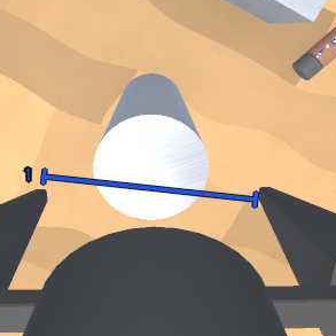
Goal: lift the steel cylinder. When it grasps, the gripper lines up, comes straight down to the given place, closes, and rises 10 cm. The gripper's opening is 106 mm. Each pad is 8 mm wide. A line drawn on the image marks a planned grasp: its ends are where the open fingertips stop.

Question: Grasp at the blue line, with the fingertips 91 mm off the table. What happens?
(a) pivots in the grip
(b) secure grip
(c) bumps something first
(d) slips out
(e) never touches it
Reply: d
